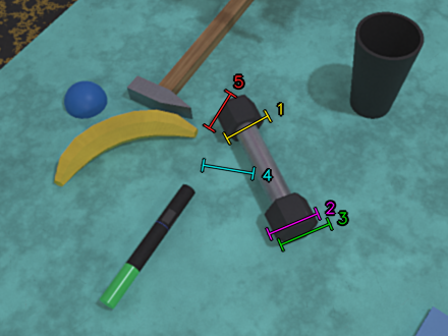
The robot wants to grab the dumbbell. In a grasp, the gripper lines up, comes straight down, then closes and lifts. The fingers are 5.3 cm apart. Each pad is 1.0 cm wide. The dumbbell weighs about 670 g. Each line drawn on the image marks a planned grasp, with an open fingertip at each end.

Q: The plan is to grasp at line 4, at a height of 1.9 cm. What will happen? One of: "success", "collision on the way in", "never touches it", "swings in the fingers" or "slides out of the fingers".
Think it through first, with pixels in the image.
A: Open fingertips: (203, 165) and (253, 173)
Way in: a finger hits the dumbbell at (260, 166).
Answer: collision on the way in
